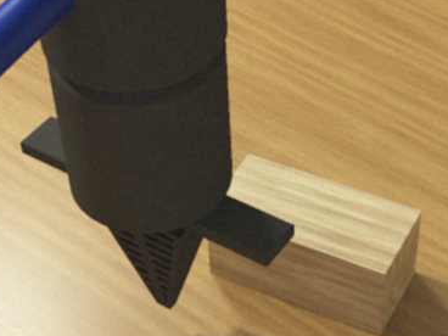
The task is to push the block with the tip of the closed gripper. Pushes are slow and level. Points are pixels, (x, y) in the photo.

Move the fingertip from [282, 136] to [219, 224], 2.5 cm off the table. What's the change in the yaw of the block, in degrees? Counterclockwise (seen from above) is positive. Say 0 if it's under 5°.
37
